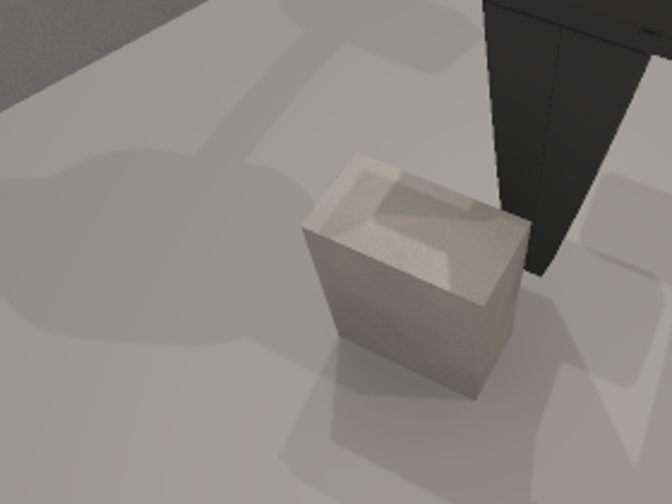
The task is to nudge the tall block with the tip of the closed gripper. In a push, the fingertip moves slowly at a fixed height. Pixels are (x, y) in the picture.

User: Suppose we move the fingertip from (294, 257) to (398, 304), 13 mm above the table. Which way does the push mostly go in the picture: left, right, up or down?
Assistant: right

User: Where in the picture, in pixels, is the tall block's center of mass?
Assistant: (421, 287)

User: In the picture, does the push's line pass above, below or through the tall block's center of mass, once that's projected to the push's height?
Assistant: Through it

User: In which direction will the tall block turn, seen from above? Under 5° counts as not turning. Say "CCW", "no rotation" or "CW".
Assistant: no rotation
